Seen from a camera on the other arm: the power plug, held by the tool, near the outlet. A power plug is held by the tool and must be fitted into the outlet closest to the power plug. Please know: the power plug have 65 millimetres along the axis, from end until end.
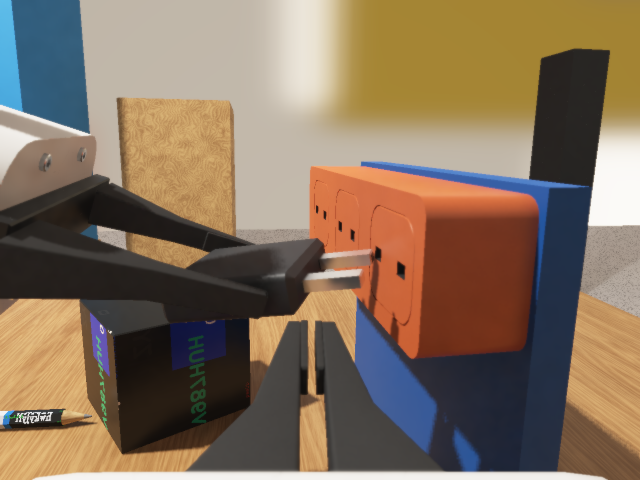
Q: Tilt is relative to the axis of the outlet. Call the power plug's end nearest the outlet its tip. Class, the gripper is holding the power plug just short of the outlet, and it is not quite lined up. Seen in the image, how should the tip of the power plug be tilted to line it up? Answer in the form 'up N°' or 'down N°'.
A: down 3°
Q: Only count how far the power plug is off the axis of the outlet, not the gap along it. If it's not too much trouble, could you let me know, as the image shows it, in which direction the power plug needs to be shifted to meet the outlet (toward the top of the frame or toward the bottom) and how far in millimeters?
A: Toward the top of the frame, 1.4 mm
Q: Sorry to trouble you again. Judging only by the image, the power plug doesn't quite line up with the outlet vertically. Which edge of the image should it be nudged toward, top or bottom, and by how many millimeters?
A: Top, 1.4 mm
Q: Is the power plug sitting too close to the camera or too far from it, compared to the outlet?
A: Too far
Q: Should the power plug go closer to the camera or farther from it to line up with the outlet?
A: Closer
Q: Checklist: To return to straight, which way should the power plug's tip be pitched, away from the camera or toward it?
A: The tip should be pitched 27° away from the camera.
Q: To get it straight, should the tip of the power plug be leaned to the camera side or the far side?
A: Lean it 27° to the far side.
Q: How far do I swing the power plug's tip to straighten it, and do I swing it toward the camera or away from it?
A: 27°, away from the camera
